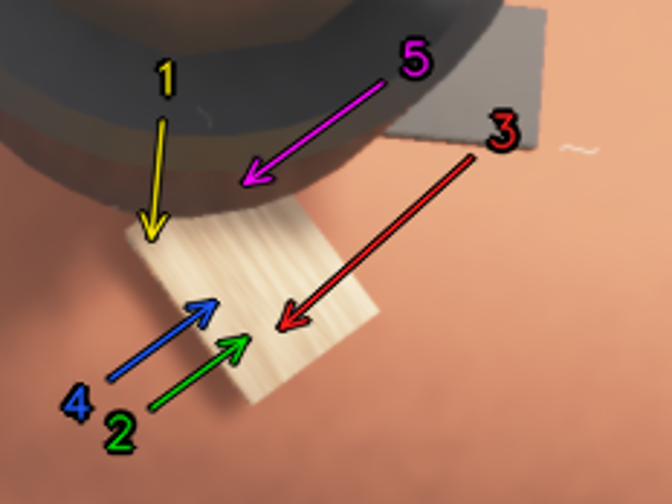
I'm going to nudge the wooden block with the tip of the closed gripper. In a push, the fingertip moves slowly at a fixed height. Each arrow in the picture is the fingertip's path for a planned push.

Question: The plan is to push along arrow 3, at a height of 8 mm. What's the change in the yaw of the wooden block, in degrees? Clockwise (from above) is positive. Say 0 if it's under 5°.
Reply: 45
